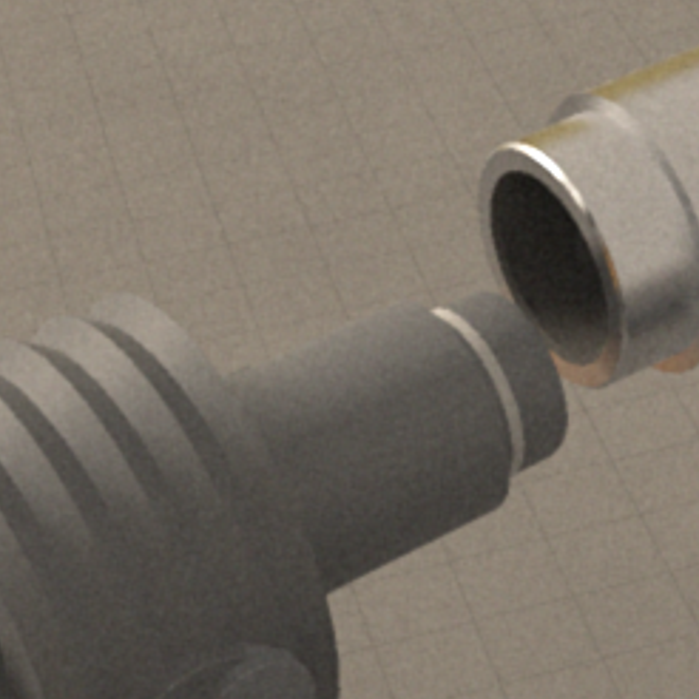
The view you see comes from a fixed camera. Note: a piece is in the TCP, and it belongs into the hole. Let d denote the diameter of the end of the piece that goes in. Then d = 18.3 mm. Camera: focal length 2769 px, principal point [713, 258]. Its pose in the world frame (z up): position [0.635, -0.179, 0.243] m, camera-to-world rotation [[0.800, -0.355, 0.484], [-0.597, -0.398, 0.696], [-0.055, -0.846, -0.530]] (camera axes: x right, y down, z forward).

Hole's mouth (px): [547, 268]
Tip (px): [517, 371]
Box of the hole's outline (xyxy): [493, 176, 604, 359]
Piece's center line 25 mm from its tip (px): [302, 474]
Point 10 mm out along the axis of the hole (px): [463, 304]
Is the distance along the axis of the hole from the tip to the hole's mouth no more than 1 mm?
No
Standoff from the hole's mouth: 6.7 mm
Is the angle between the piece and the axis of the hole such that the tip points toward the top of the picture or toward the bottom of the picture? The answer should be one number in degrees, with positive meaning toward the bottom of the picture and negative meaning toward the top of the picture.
-1
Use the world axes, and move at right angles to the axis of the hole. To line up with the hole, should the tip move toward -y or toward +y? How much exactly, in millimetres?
3.3 mm +y
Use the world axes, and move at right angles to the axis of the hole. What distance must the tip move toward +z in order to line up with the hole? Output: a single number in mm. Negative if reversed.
+7.8
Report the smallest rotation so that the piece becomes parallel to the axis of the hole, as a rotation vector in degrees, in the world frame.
[0, 0, -1]
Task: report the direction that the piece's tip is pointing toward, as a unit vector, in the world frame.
[1.00, 0.02, 0.01]
